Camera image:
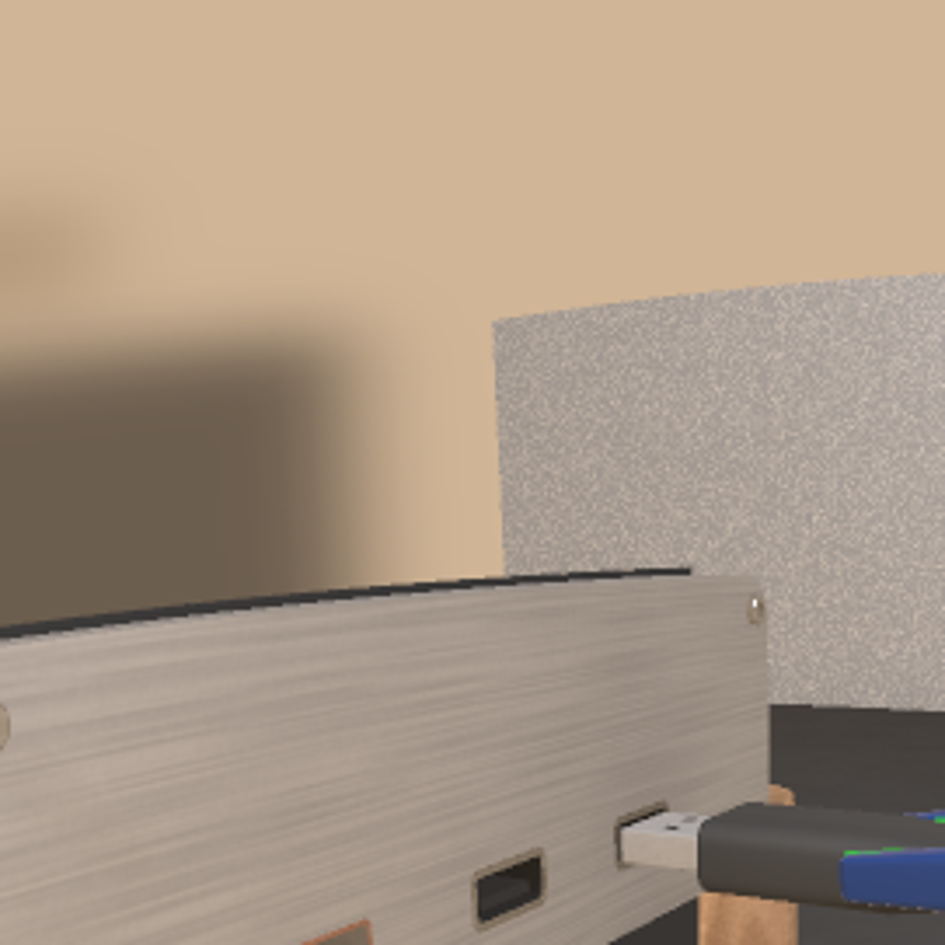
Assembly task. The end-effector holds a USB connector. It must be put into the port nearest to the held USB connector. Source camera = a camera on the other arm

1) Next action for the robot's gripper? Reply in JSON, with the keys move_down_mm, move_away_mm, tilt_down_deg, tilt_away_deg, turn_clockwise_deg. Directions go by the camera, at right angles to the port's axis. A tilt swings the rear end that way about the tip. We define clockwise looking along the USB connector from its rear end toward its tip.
{"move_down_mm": -0.3, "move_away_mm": 0.1, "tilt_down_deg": 0, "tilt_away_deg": 0, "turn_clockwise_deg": 0}
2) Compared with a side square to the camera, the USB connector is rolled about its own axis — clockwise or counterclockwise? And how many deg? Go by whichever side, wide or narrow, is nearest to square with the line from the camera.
15° counterclockwise
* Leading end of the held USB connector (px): x=643, y=836
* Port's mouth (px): x=642, y=834
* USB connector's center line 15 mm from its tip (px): x=745, y=847
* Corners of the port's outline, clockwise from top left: x=618, y=824, x=665, y=806, x=665, y=843, x=619, y=864
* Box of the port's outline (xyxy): [618, 806, 665, 864]
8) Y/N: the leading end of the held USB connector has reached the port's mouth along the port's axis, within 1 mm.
Yes
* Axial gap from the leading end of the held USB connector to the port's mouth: 0.1 mm
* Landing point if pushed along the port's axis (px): x=642, y=836
